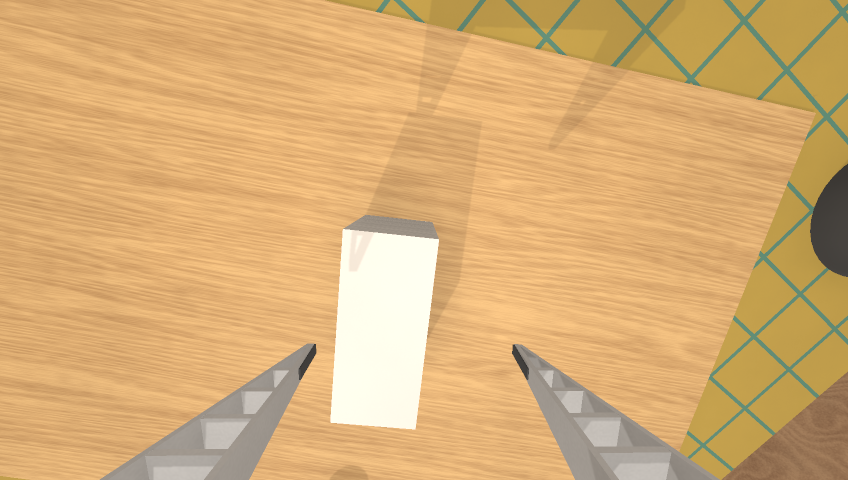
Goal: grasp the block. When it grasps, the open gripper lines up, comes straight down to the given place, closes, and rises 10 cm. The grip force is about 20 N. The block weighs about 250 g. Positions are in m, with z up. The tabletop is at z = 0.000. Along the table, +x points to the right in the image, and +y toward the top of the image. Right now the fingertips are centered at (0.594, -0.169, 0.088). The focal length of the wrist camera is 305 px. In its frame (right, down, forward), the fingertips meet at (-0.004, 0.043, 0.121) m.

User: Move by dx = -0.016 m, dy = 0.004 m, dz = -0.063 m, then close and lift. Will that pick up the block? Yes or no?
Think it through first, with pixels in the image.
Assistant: Open fingertips: (322, 286) and (453, 287)
Their height above the table: 0.025 m
Way in: clear.
The fingers overlap it by 0.038 m from their tips.
Width at the pads: 0.043 m
Once gripped, the pads press on it about 5° from head-on.
Weight: about 250 g
Center of mass: (387, 309), 0.012 m horizontally from the middle of where it's gripped
The pads can hold that.
Answer: Yes

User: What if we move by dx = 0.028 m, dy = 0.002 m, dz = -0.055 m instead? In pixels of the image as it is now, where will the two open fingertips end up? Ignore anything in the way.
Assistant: (396, 292) and (531, 293)

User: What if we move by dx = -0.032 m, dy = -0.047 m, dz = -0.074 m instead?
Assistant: (308, 355) and (426, 355)

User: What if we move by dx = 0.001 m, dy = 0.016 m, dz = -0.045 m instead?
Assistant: (344, 275) and (490, 276)

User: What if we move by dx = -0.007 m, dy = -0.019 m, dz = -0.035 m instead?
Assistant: (327, 345) and (477, 346)

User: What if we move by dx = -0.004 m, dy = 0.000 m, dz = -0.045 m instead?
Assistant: (335, 303) and (479, 304)

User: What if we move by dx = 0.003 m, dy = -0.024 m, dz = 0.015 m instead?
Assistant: (314, 431) and (528, 430)

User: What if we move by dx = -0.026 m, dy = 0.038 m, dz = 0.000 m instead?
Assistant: (238, 254) and (449, 256)

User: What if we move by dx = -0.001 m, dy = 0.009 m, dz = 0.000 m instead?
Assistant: (313, 328) and (511, 329)
